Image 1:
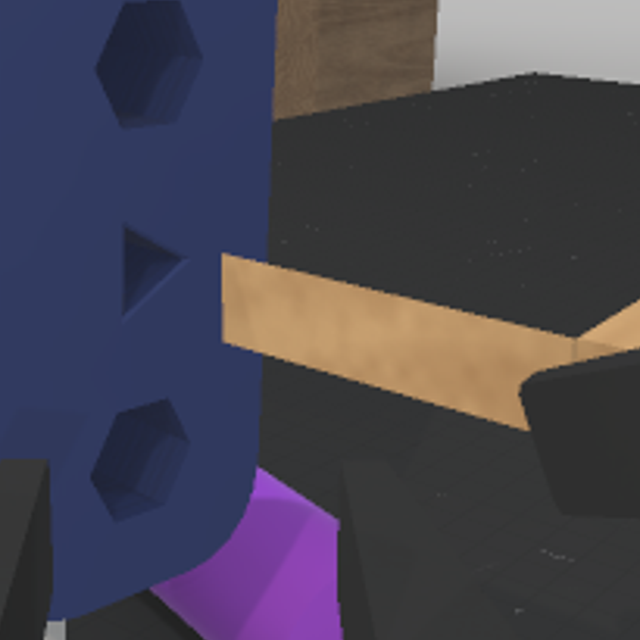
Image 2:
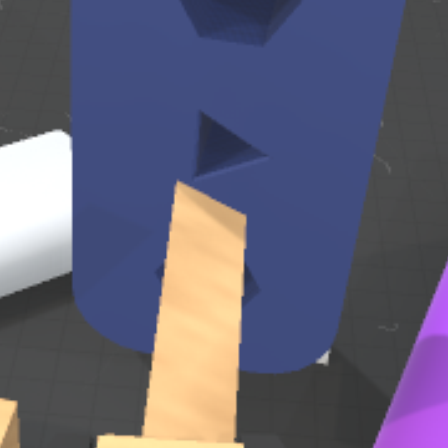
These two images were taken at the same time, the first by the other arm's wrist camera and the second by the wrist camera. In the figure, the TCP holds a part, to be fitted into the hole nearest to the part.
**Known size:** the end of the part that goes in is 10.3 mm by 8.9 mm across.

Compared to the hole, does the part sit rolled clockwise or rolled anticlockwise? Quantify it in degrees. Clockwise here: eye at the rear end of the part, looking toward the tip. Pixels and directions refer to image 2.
Anticlockwise, 4°
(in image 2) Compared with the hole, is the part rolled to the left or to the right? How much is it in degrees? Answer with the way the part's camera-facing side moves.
Left, 4°
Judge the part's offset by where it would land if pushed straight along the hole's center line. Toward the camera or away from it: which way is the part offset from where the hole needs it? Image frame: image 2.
Toward
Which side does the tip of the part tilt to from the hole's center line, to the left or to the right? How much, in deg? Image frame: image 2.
Left, 6°
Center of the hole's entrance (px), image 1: (146, 268)
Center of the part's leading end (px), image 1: (239, 291)
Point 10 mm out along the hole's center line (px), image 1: (203, 287)
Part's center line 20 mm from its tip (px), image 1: (390, 330)
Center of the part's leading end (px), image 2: (199, 213)
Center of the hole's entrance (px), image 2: (220, 150)
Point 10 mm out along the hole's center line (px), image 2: (208, 192)
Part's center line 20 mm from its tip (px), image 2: (188, 320)
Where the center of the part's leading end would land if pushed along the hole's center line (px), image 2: (220, 144)
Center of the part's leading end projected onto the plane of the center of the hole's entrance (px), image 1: (145, 261)
